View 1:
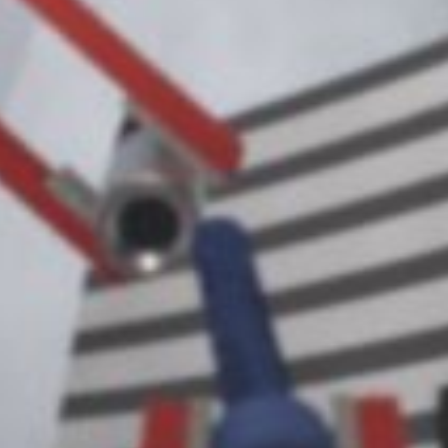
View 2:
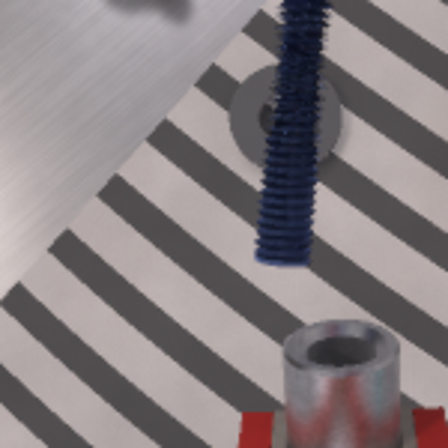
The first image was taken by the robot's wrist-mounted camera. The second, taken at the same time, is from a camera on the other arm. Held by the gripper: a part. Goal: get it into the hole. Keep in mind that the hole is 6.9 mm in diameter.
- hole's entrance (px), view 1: (148, 228)
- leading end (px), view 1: (218, 238)
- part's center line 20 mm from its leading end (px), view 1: (246, 353)
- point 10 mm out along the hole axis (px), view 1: (144, 257)
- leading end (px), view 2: (282, 261)
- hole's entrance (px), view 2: (341, 344)
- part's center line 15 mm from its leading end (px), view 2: (295, 119)
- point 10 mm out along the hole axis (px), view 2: (338, 257)
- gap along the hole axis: 0.75 cm
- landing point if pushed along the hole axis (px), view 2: (285, 323)
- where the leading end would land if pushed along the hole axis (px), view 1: (217, 217)

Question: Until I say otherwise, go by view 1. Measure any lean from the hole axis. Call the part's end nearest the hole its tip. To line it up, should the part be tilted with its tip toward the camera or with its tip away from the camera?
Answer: Tilt it 13.6° with its tip away from the camera.

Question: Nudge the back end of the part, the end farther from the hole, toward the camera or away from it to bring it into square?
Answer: Toward the camera

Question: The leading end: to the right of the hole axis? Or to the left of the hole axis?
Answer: right

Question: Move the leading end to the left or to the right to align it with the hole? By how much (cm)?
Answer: 0.71 cm left

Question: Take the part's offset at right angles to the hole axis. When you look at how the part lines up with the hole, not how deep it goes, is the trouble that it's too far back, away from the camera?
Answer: No

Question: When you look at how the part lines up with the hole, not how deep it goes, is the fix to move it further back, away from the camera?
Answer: Yes

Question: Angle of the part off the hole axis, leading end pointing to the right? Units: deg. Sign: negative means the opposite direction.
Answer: -6.4

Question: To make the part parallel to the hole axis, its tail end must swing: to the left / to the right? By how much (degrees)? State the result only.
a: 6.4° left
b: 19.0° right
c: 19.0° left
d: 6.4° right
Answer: a

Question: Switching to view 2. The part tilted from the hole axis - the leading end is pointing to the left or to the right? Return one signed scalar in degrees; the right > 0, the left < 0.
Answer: -6.9

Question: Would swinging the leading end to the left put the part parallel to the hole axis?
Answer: no
